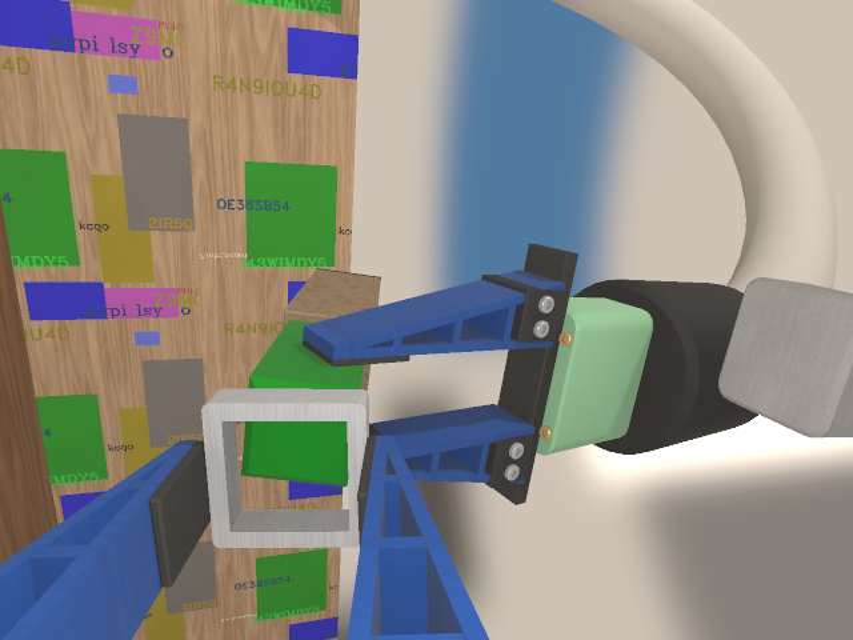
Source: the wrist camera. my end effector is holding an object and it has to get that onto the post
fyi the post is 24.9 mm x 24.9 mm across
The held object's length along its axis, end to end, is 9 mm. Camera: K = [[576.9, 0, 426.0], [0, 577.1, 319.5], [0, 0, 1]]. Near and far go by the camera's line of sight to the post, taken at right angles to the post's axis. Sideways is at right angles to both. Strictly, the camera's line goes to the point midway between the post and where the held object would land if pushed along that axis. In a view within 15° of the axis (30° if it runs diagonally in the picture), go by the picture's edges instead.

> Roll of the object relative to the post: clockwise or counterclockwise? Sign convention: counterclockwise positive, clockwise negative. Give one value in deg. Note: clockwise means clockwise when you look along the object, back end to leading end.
+8
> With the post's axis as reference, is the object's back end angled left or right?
left
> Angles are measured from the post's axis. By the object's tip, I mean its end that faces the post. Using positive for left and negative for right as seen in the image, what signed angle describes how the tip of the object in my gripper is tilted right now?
-2°
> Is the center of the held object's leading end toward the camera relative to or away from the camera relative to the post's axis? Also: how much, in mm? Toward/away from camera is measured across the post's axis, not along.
5.0 mm away
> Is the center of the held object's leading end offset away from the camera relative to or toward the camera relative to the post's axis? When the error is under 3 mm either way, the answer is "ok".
away
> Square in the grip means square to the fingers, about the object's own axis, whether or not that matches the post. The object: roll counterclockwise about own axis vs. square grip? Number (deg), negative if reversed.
-1
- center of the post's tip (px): (298, 436)
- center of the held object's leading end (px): (295, 458)
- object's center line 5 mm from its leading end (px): (291, 469)
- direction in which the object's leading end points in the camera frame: [-0.03, -0.23, 0.97]
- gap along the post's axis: 0.8 mm
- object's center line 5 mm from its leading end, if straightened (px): (291, 469)
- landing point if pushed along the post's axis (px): (296, 456)
